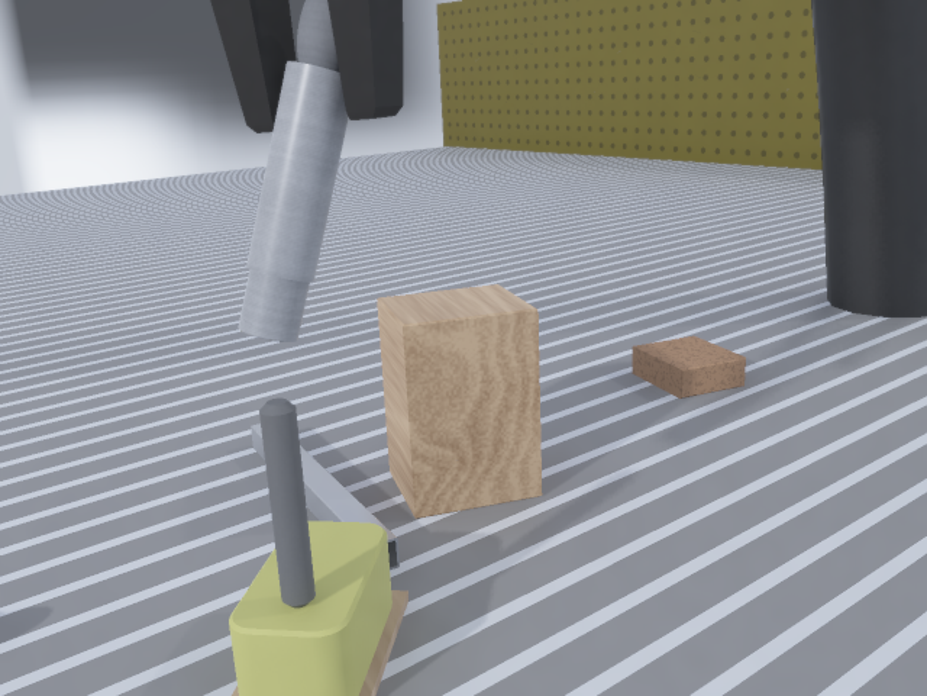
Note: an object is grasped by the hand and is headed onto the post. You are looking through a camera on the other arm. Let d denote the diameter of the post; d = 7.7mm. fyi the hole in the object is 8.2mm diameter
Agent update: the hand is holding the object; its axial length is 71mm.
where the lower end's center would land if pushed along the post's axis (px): [275, 399]
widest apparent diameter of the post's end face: 21 px
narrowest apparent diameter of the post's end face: 7 px
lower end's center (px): [268, 334]
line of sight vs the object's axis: 79°

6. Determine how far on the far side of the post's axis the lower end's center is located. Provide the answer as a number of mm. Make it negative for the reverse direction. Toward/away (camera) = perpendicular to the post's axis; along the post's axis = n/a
1.3
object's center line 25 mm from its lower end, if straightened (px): [254, 215]
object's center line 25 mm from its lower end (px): [292, 217]
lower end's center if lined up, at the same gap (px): [269, 336]
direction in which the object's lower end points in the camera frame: [-0.23, 0.96, 0.16]

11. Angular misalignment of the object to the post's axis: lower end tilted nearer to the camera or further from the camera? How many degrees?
4° nearer

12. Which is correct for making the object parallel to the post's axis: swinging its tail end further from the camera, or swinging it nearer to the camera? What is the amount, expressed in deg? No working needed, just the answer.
4° nearer
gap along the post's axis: 14.5 mm

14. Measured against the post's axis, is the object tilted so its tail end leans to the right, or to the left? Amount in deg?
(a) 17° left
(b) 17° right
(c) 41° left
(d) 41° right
b

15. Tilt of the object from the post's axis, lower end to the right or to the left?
left
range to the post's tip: 19.8 cm
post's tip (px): [276, 401]
